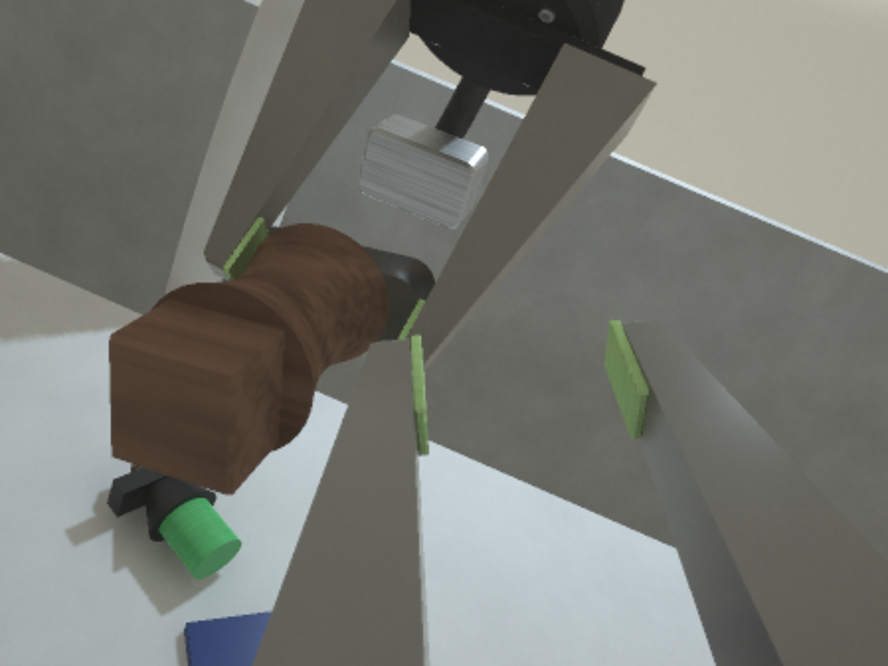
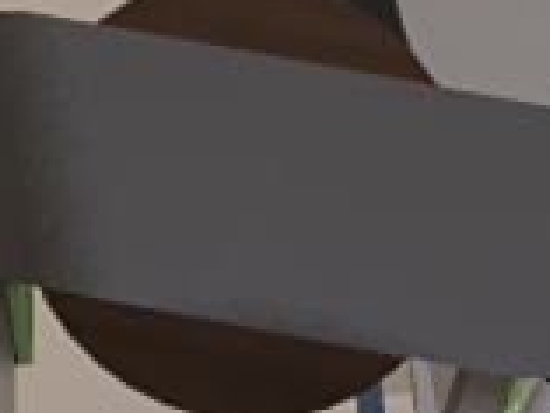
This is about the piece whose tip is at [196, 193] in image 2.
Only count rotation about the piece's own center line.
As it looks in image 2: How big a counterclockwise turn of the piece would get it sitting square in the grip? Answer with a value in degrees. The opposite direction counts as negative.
15
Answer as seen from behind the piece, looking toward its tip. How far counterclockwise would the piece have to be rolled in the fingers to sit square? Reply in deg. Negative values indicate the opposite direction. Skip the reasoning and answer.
15
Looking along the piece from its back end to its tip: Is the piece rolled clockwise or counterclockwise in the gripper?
Clockwise
